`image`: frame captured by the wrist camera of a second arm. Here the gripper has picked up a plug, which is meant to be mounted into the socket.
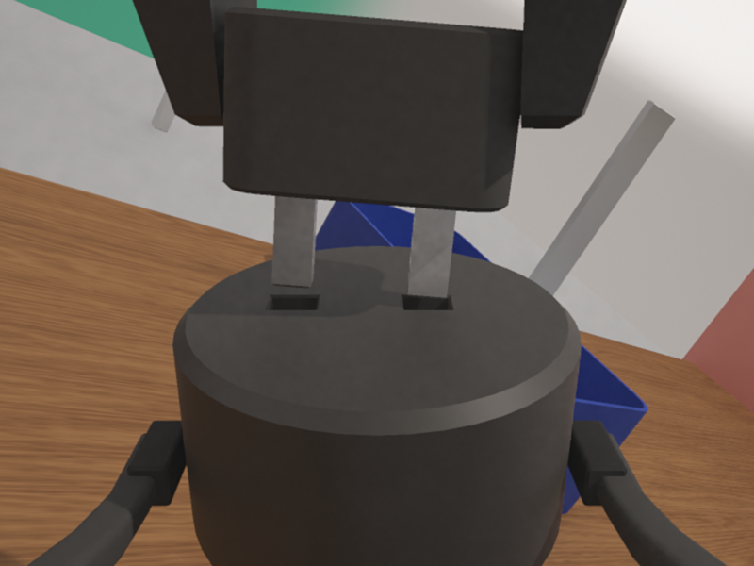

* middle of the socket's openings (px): (360, 302)
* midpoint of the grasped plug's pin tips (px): (359, 289)
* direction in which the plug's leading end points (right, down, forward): [-0.08, 0.95, 0.31]
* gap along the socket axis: 2 mm
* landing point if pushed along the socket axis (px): (359, 302)
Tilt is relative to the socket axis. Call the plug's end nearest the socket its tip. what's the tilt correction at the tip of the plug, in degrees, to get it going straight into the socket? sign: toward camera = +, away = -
-4°
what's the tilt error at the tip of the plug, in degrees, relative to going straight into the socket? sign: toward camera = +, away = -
+4°
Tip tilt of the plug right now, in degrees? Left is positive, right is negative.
+5°
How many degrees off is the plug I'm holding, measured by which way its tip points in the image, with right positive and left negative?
-5°
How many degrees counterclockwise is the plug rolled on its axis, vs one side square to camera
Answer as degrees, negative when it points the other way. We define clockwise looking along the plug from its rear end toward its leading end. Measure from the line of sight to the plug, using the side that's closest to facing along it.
-1
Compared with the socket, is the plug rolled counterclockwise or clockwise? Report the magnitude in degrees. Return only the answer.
clockwise, 2 degrees
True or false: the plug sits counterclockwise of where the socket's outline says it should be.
False.
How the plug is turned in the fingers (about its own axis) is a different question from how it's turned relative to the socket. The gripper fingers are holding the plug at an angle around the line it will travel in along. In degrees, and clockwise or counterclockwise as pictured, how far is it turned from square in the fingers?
16 degrees, counterclockwise
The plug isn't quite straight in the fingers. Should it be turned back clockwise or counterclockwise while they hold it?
It should be turned back clockwise, 16 degrees.
